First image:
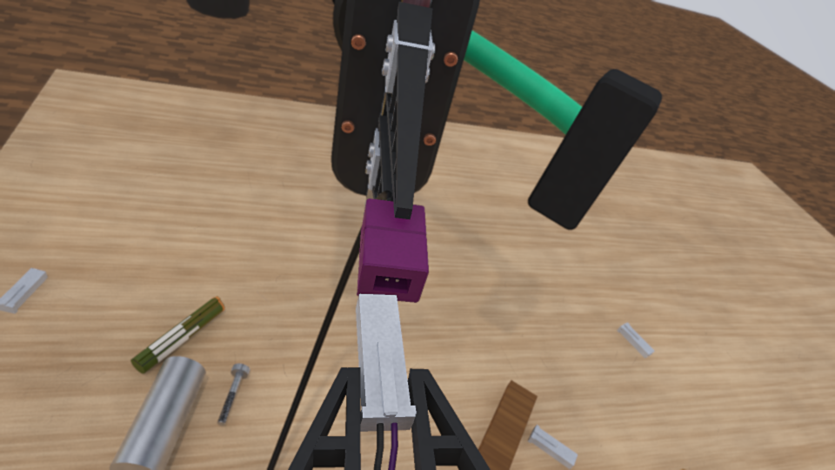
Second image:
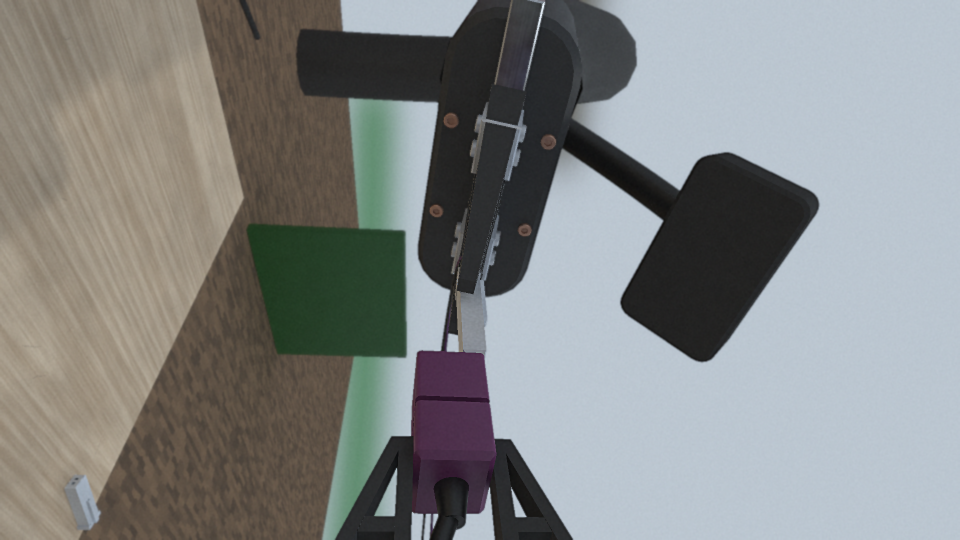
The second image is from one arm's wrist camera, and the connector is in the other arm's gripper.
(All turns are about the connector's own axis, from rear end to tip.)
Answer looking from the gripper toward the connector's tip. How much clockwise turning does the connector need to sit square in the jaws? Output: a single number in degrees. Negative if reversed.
-4
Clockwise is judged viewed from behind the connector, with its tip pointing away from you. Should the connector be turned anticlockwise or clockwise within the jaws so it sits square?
Anticlockwise
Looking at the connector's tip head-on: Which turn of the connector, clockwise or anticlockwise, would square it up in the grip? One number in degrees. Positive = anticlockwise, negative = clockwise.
-4
